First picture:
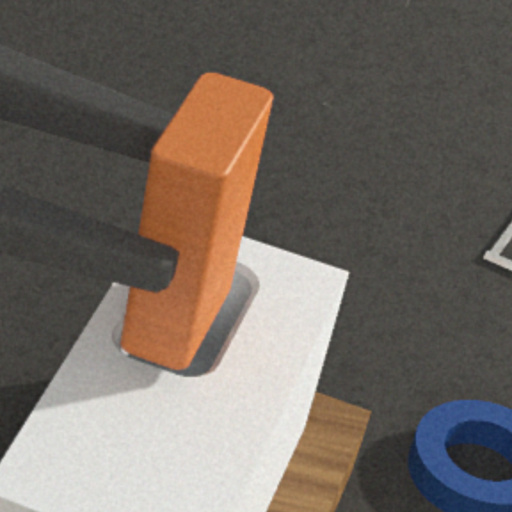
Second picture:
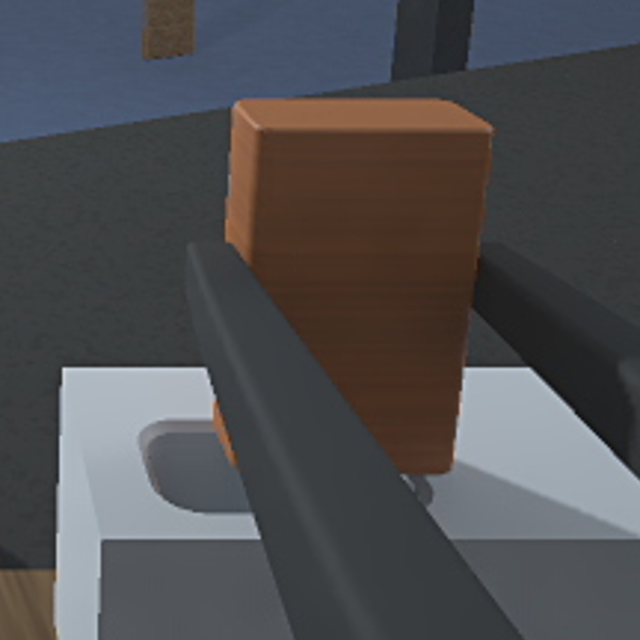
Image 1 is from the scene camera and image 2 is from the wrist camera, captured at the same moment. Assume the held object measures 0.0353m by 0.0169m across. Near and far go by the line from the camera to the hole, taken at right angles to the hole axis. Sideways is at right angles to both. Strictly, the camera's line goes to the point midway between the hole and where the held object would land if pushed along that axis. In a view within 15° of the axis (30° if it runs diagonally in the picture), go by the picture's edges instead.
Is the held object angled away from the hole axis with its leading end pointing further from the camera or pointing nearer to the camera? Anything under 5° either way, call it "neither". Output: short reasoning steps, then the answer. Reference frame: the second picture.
Leading end at (328,446)
50 mm back along its center line: (354,157)
If it were straight, that would be at (354,157)
The difference has a component of 0.0 px nearer to the camera
At about 1.95 px/mm, that's 0.0 / 1.95 = 0.0 mm
Its top leans asin(0.0 / 50) = 0° that way
=> neither
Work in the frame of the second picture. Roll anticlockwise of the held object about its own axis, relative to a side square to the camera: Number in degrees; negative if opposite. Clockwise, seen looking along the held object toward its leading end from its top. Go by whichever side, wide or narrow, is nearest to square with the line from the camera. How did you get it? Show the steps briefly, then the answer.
Across its leading end, its midline runs from (223,446) to (432,446)
Square to the camera, that would run from (221,424) to (442,469)
So it's rolled about 22° anticlockwise
=> +22
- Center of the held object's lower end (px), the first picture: (176,316)
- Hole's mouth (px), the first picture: (187,309)
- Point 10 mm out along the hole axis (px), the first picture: (193,278)
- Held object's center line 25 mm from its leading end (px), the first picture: (191,236)
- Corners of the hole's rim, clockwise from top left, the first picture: (172,244), (260,274), (203,379), (110,345)
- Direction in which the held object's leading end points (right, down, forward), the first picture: [-0.06, 0.70, 0.71]
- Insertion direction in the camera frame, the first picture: [-0.06, 0.70, 0.71]
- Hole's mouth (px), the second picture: (279,463)
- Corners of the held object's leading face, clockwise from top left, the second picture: (212,419), (412,419), (454,475), (236,475)
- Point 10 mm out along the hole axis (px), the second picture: (283,409)
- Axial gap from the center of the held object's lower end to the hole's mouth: 3.5 mm
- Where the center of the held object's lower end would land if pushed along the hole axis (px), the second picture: (326,465)
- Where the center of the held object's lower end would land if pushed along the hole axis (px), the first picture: (174,327)
